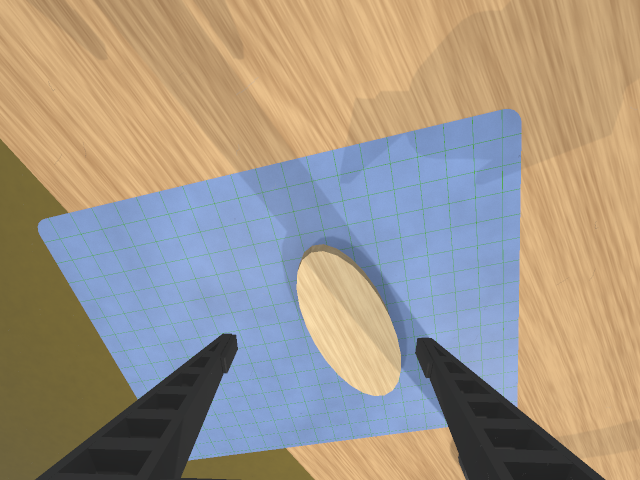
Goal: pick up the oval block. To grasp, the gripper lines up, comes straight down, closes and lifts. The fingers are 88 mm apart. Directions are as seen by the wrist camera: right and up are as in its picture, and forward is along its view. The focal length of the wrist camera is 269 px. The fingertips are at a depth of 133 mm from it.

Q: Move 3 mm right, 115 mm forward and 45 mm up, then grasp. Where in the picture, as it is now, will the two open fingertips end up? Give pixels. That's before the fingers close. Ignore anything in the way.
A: [278, 245] and [374, 246]

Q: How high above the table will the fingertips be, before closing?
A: 3 mm

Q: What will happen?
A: It slips out as the fingers close.

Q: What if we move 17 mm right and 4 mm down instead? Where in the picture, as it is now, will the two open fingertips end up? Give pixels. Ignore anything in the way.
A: [271, 349] and [450, 353]

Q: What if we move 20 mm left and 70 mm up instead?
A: [197, 201] and [375, 202]

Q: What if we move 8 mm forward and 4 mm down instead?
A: [241, 344] and [410, 347]

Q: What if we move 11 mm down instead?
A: [237, 362] and [415, 366]
